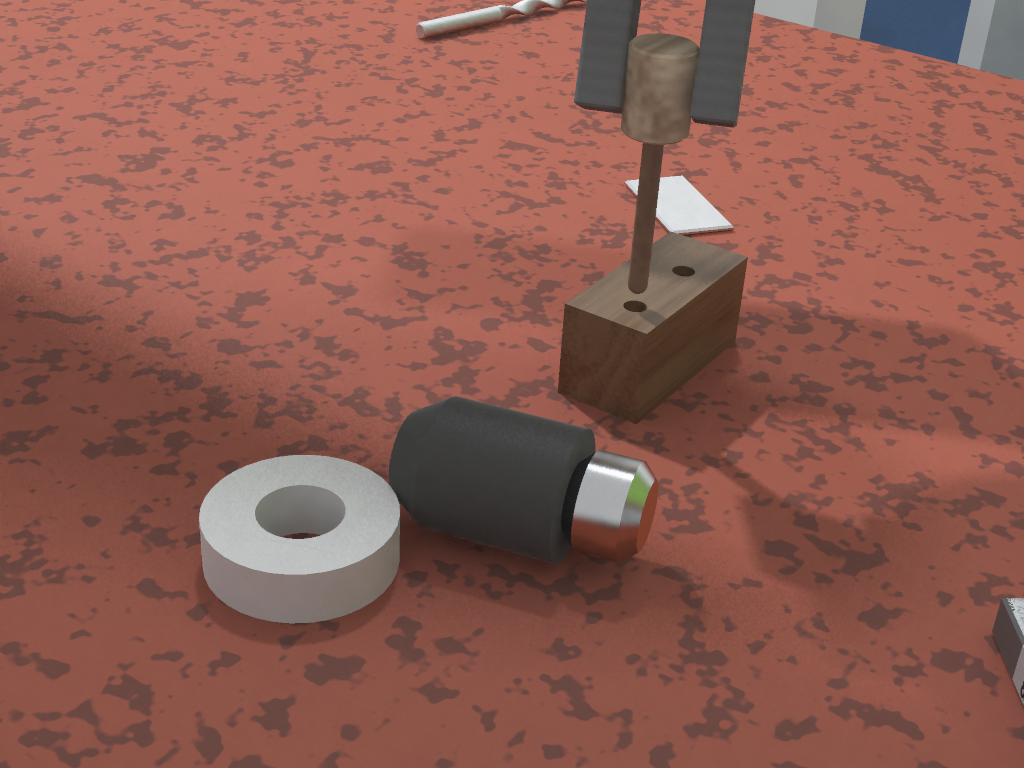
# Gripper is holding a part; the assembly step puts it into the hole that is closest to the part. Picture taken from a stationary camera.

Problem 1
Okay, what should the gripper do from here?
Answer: It's lined up and straight, so slide it straight in.
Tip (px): x=636, y=292
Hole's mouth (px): x=635, y=306
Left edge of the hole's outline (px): x=623, y=305
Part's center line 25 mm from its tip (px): x=649, y=182
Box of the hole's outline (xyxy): [623, 300, 647, 312]
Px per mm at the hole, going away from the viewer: 2.3
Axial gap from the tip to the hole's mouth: 3.1 mm
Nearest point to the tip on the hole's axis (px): x=636, y=293
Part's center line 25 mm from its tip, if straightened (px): x=648, y=182
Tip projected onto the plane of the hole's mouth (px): x=635, y=305
